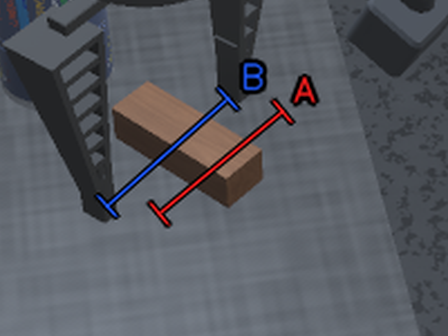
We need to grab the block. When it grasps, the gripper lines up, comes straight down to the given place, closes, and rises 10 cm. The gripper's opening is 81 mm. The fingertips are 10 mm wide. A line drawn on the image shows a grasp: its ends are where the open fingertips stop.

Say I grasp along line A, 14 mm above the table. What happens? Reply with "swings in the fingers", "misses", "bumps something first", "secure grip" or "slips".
secure grip
